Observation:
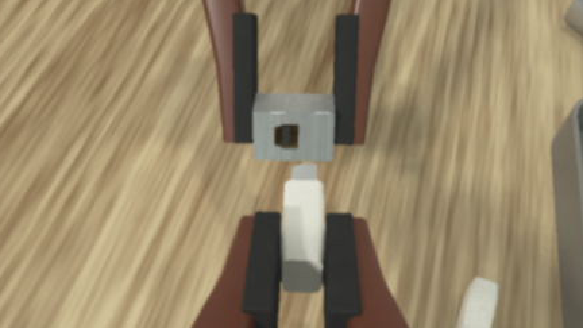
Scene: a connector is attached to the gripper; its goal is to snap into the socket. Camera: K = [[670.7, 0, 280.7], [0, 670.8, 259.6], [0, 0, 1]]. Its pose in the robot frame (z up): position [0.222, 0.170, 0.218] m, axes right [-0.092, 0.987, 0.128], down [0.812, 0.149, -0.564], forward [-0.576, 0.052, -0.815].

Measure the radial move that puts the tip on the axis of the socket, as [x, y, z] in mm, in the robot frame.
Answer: [-1.5, -6.7, 3.8]

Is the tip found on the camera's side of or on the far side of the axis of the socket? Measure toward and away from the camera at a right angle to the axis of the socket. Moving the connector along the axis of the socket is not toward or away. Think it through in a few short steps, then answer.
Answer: Tip at [304, 175], socket at [286, 136]
Gap along the axis ≈ 17.4 mm
Pushed straight in, it lands at [304, 151]
Its miss has a component of 14.1 px away from the camera
Scale that way ≈ 2.93 px/mm
Offset = 14.1 / 2.93 = 4.8 mm
So: Far side

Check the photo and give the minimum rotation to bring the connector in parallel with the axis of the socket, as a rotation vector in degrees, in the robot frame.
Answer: [0, -3, 0]

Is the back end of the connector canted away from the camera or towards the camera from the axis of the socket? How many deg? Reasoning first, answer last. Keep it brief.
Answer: If it were straight, the connector would be seen about 26° from end-on
It's seen about 29° from end-on
Its back end leans 29 - 26 = 3° away from the camera, so its tip points towards the camera
So: 3° away

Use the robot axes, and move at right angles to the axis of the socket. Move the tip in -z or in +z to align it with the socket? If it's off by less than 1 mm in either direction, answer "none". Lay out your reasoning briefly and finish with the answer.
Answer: Move right ≈ -6.1 mm, along [-0.04, 0.99, 0.11]
Move away from the camera ≈ -4.8 mm, along [0.37, 0.12, -0.92]
z: -6.1 × 0.11 + -4.8 × -0.92 = 3.7 mm
So: +z

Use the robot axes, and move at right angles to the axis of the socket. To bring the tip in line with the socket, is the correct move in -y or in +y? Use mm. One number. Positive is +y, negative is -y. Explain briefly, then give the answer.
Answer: Move right ≈ -6.1 mm, along [-0.04, 0.99, 0.11]
Move away from the camera ≈ -4.8 mm, along [0.37, 0.12, -0.92]
y: -6.1 × 0.99 + -4.8 × 0.12 = -6.6 mm
So: -6.6
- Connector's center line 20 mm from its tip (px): [303, 210]
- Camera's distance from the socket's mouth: 21.6 cm
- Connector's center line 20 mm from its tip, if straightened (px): [303, 207]
